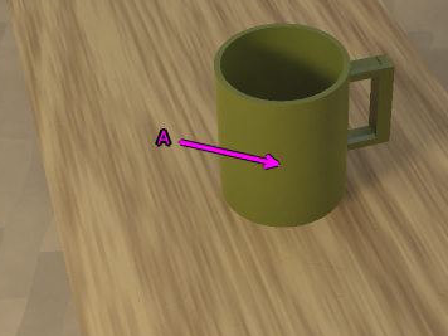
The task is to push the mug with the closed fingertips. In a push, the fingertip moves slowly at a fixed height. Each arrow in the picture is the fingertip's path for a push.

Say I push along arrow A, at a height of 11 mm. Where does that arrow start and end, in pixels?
From (181, 142) to (276, 163)

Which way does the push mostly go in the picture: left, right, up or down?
right

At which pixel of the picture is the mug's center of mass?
(292, 131)

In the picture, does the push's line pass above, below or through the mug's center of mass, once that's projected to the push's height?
Through it

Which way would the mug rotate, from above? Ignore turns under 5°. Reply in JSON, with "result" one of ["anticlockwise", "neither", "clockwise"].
{"result": "neither"}
